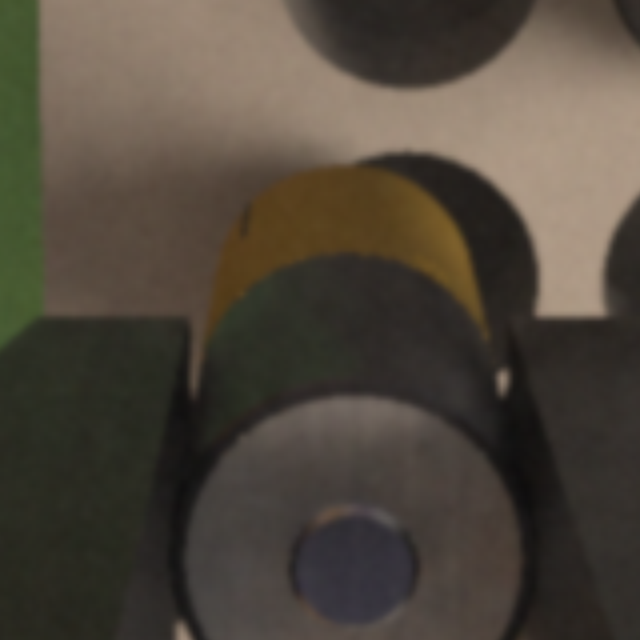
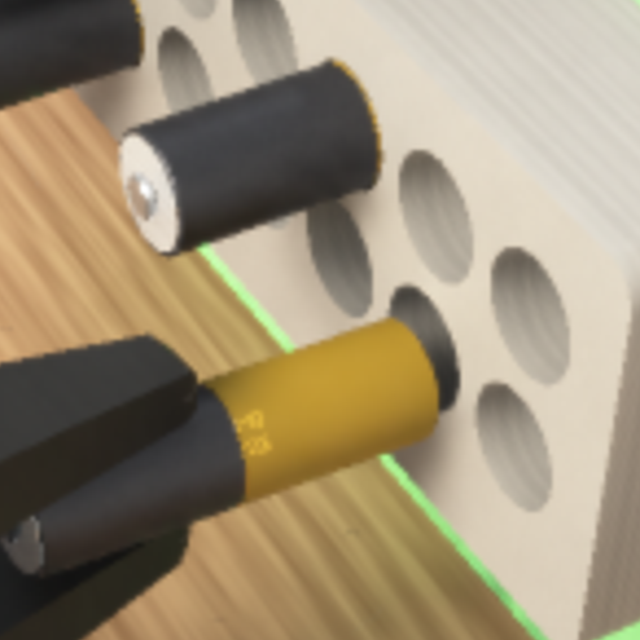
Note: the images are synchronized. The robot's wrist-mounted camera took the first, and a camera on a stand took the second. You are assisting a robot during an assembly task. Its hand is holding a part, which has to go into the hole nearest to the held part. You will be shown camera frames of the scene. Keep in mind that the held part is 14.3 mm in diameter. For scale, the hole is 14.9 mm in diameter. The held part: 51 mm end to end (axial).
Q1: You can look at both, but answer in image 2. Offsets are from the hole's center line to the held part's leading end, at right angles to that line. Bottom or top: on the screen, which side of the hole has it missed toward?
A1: bottom
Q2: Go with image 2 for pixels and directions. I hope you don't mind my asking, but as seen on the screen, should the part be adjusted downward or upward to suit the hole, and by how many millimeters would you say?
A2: Upward, 2 mm
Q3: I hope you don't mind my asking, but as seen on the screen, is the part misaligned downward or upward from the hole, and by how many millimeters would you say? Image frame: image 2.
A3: Downward, 2 mm
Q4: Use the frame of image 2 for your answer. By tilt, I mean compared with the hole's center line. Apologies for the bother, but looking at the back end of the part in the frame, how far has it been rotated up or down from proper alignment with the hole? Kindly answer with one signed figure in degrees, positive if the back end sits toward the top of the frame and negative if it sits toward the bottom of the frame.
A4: +2°
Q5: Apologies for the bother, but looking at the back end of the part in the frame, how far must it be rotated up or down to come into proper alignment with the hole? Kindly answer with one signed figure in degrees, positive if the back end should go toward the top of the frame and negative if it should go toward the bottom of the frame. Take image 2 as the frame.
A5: -2°
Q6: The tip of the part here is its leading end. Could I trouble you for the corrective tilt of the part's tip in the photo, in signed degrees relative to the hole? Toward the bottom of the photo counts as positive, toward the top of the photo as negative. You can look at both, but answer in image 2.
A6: -2°
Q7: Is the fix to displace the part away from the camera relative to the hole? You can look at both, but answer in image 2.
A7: No
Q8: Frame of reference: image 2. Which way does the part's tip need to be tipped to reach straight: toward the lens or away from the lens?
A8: Toward the lens, by 2°.
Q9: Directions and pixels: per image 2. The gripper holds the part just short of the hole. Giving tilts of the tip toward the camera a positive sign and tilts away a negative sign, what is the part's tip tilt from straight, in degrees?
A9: -2°
